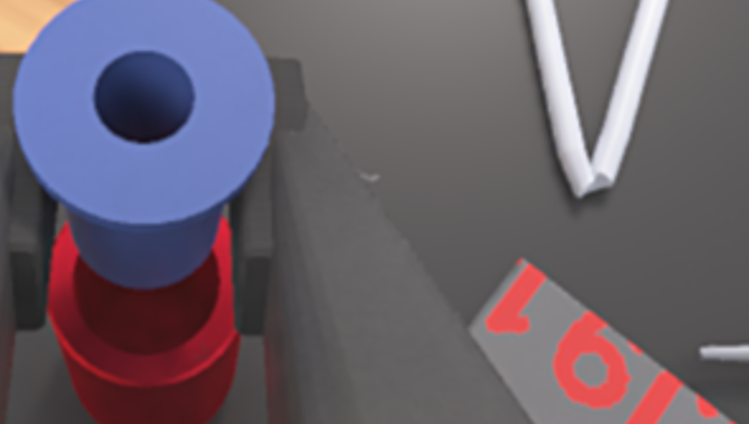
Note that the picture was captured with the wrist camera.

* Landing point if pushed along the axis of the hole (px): (146, 244)
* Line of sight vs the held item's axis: 18°
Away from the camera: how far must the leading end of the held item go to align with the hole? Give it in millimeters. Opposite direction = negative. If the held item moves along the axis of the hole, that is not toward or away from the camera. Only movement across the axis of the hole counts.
-3.6
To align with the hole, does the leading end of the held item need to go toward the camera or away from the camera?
Toward
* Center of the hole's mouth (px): (146, 278)
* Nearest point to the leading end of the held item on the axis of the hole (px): (143, 246)
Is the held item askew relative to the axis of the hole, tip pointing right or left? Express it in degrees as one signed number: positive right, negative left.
-1
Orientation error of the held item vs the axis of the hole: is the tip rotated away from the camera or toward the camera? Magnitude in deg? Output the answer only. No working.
Away, 2°
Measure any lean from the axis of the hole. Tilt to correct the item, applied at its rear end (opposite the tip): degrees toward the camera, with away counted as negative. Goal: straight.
-2°
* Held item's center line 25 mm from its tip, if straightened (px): (136, 103)
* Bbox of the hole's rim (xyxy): [72, 207, 220, 354]
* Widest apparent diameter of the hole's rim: 149 px
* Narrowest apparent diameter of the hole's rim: 146 px
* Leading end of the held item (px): (144, 211)
